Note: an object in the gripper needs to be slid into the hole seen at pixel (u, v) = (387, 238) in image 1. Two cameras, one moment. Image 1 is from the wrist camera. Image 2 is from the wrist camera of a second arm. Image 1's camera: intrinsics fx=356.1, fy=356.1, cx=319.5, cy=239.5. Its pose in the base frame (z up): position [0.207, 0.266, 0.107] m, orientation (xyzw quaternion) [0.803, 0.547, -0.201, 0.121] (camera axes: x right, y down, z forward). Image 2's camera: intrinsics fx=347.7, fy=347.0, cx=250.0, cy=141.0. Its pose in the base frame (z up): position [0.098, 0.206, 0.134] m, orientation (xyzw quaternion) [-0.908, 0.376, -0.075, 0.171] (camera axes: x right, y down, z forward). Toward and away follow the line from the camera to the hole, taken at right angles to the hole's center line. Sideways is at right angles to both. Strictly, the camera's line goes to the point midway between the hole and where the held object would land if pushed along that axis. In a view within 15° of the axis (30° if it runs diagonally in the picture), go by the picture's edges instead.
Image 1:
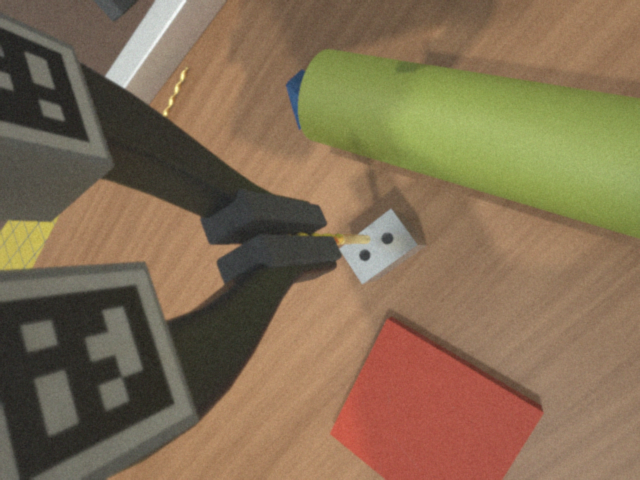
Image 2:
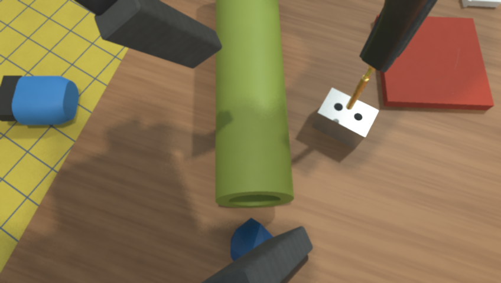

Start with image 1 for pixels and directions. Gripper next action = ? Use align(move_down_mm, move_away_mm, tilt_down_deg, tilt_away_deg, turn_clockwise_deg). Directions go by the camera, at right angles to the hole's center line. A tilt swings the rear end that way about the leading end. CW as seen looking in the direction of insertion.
align(-1.0, -5.2, -1, 2, 0)
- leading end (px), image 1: (366, 239)
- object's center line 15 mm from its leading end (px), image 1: (352, 239)
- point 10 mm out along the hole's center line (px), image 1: (379, 237)
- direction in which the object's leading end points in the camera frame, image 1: [0.43, 0.00, 0.90]
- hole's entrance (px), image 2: (338, 106)
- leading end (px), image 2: (348, 107)
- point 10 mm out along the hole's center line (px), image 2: (343, 97)
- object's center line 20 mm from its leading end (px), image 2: (361, 85)
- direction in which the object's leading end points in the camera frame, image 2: [-0.02, 0.40, 0.92]
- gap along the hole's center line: 8 mm
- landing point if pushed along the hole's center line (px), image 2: (344, 115)
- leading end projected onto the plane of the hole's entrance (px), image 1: (373, 239)
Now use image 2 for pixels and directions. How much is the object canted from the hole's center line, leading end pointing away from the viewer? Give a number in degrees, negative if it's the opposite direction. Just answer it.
-2
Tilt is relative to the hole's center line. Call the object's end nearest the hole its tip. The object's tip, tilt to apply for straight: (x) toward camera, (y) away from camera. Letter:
y
